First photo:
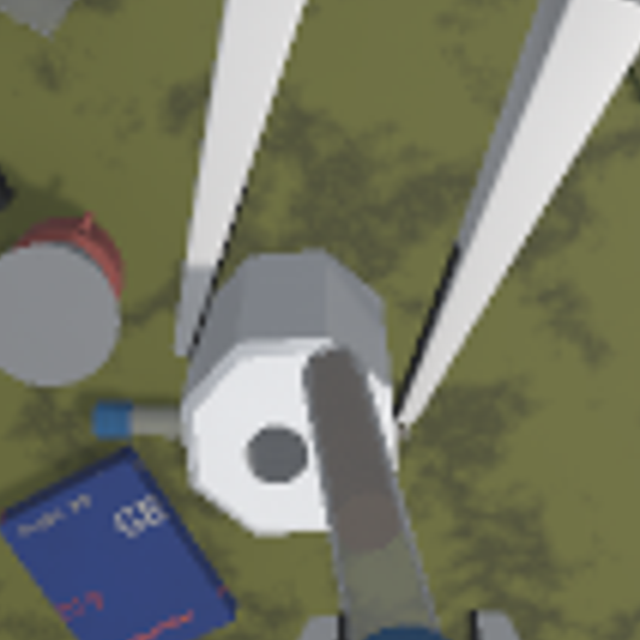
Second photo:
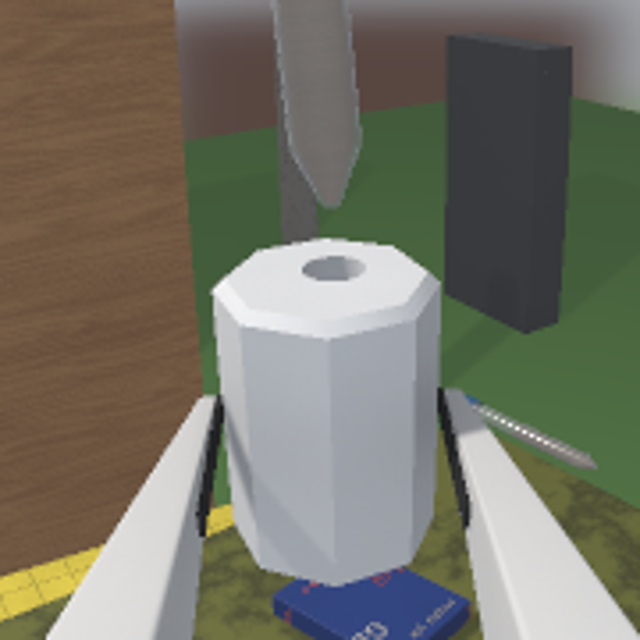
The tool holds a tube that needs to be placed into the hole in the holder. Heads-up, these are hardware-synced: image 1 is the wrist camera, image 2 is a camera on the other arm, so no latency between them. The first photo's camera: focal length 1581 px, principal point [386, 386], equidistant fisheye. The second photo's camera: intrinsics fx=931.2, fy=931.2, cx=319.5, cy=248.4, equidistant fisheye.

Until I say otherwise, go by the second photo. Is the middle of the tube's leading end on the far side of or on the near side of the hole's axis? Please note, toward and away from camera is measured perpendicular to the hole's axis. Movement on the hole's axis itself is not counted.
Near side
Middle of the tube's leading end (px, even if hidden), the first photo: [329, 355]
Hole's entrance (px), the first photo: [276, 455]
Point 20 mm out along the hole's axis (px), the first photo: [273, 506]
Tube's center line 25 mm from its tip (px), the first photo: [344, 419]
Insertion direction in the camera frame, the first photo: [-0.04, -0.37, 0.93]
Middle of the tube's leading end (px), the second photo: [331, 205]
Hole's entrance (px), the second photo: [334, 268]
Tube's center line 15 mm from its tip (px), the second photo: [320, 98]
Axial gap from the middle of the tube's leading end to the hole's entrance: 20.9 mm
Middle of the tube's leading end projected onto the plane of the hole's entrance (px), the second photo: [335, 342]
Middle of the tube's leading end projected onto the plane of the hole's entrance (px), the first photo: [329, 311]
